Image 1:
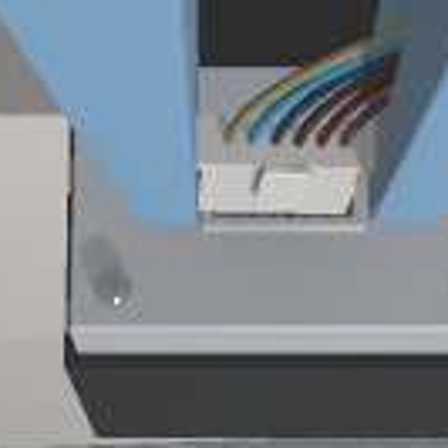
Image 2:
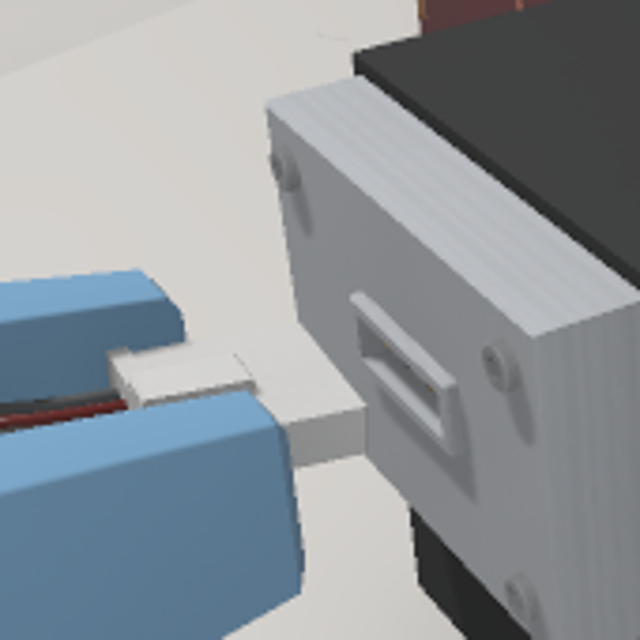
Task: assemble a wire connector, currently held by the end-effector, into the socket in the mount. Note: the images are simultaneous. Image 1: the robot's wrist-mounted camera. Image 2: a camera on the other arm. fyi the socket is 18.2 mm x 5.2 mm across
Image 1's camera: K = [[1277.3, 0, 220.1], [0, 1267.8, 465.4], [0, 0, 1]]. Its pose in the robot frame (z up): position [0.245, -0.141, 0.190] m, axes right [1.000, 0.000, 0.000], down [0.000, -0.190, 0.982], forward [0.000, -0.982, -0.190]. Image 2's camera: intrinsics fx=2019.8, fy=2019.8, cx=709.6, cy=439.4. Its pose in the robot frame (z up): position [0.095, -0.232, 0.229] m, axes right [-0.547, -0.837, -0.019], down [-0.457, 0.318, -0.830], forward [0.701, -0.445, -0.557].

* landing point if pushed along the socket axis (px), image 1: (267,215)
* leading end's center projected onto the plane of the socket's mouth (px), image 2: (404,361)
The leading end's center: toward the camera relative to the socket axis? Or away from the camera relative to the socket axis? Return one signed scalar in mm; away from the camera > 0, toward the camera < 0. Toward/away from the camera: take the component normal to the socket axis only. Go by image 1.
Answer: -3
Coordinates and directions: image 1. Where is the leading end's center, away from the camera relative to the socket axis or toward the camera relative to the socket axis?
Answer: toward
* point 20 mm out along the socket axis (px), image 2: (204,440)
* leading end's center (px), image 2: (335,384)
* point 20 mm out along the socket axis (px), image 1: (290,128)
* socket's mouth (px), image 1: (282,197)
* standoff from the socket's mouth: 7 mm
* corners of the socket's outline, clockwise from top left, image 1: (212,178), (352,178), (353,216), (211,216)
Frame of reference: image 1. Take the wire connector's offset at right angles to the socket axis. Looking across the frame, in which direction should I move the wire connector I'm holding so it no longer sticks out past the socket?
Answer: To the right.
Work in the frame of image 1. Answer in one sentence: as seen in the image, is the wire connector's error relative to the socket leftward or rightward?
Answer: Its error is leftward.
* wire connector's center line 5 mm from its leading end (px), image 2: (284,395)
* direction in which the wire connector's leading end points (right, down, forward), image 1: [-0.06, 0.09, 0.99]
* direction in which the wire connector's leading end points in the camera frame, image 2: [0.87, -0.21, 0.45]
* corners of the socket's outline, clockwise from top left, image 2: (355,313), (437,394), (442,440), (361,358)
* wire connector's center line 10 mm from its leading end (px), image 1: (278,167)
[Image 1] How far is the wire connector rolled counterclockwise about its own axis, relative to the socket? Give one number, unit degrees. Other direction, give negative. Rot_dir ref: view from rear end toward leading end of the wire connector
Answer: 0
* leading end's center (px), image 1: (269,193)
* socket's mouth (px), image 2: (398,375)
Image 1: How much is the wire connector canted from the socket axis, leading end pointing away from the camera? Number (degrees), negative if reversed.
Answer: +5
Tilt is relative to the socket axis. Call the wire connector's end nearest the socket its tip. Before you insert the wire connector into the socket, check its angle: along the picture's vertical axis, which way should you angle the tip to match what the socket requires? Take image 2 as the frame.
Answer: Up
